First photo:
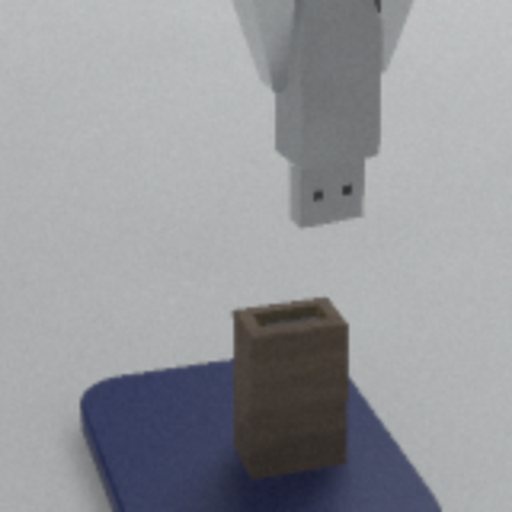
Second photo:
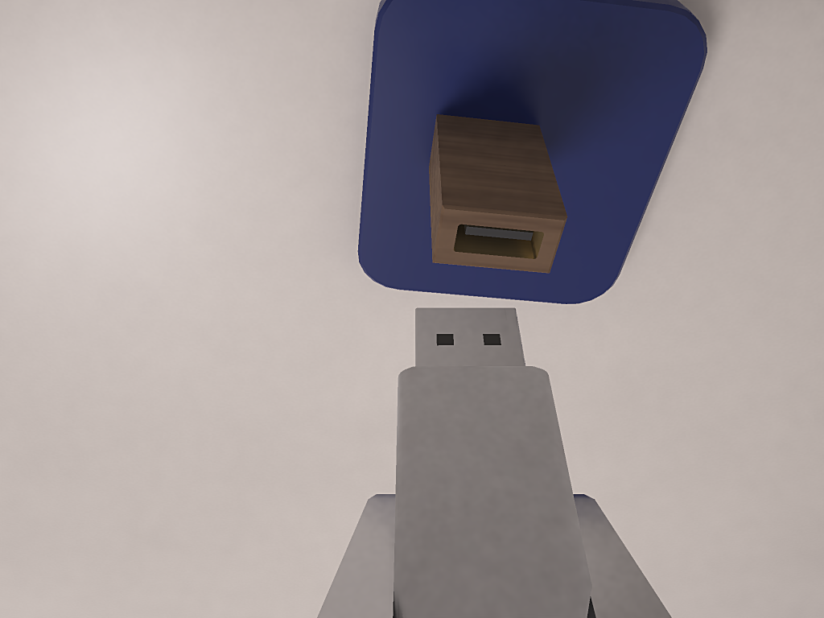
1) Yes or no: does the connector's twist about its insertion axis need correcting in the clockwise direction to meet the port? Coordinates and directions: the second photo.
Yes
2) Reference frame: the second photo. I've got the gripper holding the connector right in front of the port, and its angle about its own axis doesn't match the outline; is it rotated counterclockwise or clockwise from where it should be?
It's rotated 7° counterclockwise from where it should be.
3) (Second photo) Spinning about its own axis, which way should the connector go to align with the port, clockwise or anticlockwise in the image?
It should go clockwise.
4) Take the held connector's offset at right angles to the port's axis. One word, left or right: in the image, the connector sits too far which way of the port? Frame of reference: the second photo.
left
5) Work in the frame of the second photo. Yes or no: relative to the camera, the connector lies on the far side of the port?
No
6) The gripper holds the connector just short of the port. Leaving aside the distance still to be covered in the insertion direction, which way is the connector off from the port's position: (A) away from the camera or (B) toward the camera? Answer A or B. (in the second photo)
B
